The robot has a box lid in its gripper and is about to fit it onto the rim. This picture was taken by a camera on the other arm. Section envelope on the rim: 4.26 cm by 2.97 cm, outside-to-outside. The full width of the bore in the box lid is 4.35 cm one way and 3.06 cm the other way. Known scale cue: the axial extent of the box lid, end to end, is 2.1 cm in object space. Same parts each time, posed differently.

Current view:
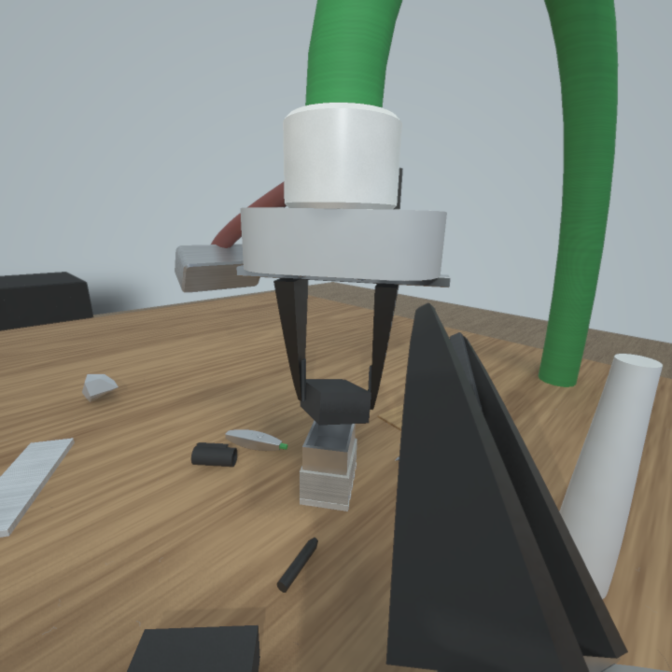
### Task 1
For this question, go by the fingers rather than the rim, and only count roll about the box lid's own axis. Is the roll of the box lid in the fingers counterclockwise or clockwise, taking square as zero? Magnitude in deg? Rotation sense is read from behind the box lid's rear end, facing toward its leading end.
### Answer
Counterclockwise, 31°
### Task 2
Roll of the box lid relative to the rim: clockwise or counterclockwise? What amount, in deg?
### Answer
Counterclockwise, 29°
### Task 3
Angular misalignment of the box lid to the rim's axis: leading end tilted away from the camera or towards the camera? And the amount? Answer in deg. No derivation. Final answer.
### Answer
Towards, 15°
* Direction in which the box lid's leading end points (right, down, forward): [-0.07, 1.00, 0.05]

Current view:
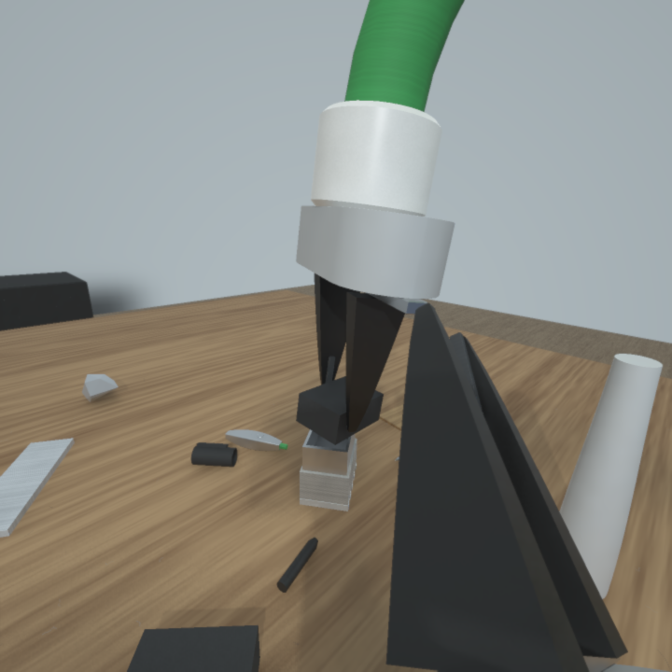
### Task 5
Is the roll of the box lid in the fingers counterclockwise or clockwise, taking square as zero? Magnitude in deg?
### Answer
Counterclockwise, 29°
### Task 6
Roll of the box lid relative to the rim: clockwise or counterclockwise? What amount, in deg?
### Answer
Clockwise, 31°
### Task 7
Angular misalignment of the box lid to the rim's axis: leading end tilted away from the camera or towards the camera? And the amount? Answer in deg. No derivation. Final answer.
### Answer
0°
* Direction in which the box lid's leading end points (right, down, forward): [-0.13, 0.95, 0.30]

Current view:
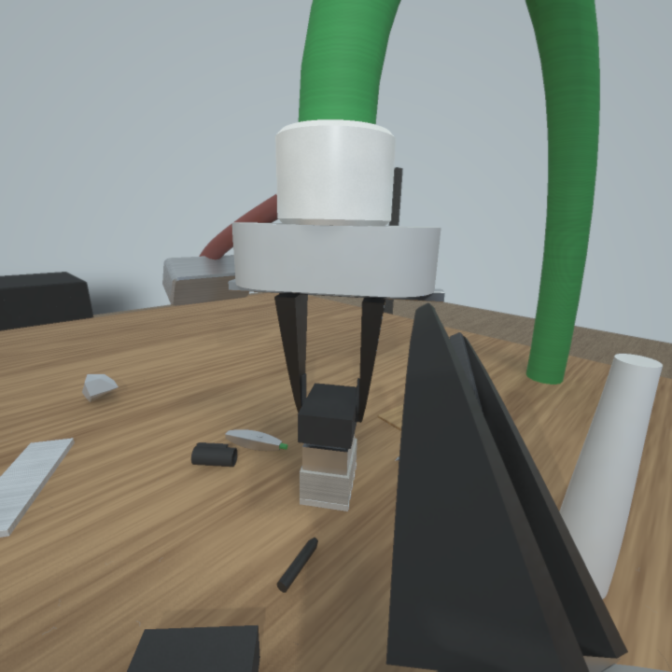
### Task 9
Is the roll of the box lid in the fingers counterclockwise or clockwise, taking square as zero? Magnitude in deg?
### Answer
0°
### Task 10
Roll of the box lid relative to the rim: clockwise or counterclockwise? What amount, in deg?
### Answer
0°
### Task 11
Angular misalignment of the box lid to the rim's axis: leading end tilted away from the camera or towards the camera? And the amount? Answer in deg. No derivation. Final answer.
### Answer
0°
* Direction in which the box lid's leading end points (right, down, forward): [-0.02, 0.95, 0.30]

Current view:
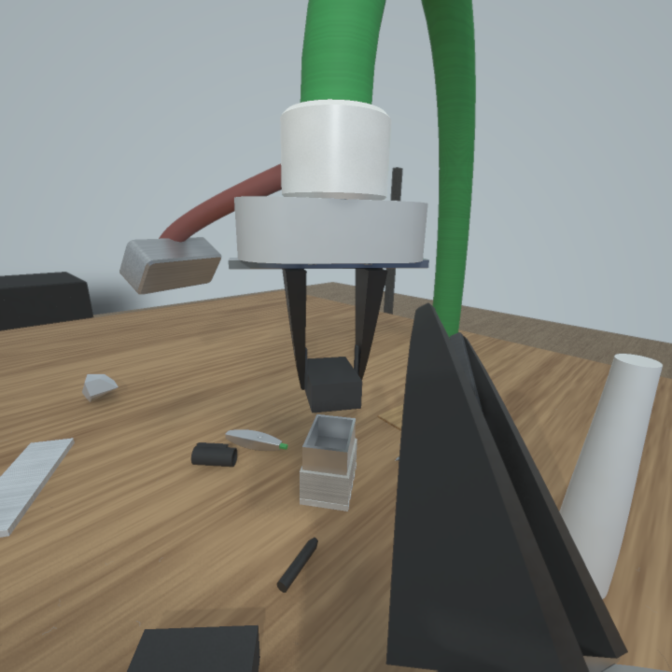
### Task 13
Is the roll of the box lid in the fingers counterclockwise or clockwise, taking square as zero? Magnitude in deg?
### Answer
0°
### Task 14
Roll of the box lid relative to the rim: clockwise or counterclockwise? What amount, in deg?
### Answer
Counterclockwise, 22°
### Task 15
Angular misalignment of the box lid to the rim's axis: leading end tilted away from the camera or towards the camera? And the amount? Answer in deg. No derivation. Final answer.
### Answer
0°
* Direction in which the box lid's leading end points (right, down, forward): [-0.02, 0.95, 0.31]

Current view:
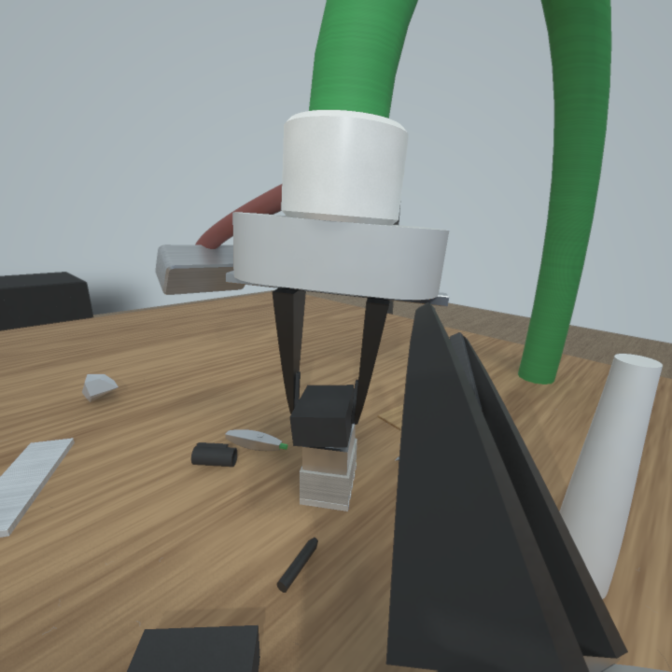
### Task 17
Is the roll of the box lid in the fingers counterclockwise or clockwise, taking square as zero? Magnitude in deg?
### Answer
0°
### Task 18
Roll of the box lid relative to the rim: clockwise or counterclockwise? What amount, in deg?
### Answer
Counterclockwise, 1°
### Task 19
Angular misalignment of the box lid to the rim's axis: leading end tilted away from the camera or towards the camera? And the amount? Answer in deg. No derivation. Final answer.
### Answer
Towards, 1°
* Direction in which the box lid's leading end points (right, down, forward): [0.07, 0.96, 0.28]

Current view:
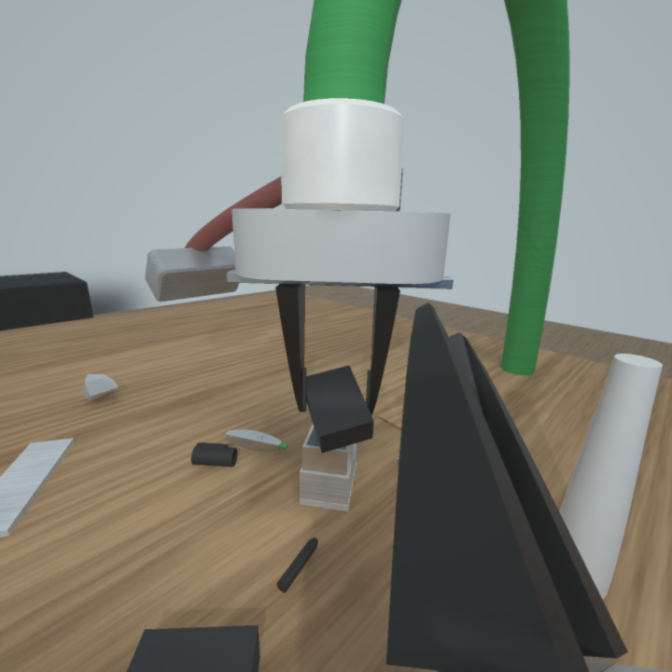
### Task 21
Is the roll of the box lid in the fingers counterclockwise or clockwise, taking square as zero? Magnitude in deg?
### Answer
Counterclockwise, 20°
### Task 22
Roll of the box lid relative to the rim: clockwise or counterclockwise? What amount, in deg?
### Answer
Counterclockwise, 26°
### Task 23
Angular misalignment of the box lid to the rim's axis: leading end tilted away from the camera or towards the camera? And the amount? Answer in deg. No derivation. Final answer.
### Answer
Away, 27°
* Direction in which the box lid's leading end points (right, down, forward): [0.03, 0.71, 0.70]

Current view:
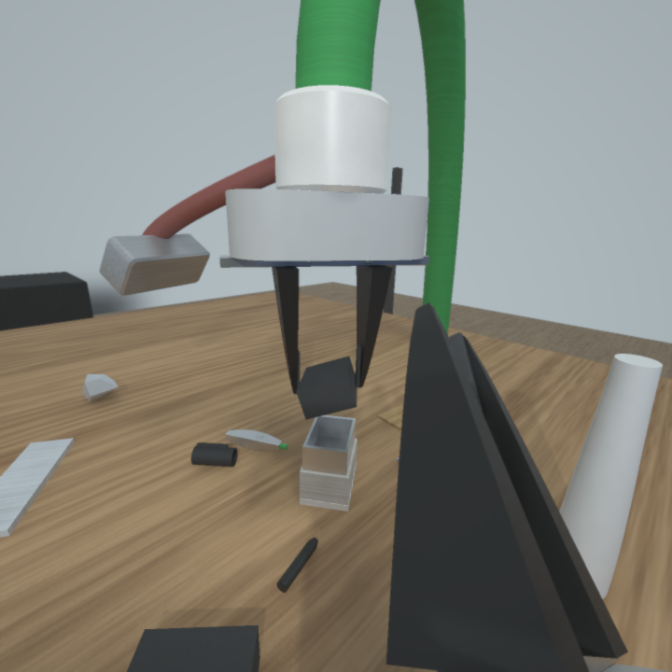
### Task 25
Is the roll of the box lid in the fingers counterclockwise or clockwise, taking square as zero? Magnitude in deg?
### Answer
Clockwise, 20°
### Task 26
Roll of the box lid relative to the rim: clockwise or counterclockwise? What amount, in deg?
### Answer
Counterclockwise, 7°
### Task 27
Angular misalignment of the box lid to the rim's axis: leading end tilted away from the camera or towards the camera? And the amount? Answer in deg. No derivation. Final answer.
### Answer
Towards, 5°
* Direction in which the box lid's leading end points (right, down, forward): [0.29, 0.93, 0.22]

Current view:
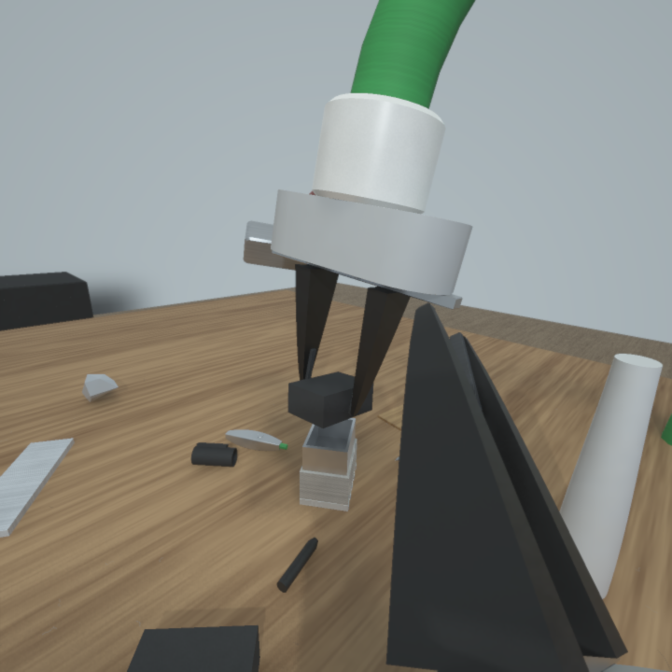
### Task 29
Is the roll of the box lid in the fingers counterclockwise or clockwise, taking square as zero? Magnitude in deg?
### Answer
Clockwise, 9°
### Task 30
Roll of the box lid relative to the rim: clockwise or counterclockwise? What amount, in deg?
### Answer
Clockwise, 35°
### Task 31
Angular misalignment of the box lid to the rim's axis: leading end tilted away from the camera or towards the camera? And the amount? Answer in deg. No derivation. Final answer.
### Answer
Towards, 8°
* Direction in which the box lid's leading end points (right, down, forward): [-0.04, 0.99, 0.17]
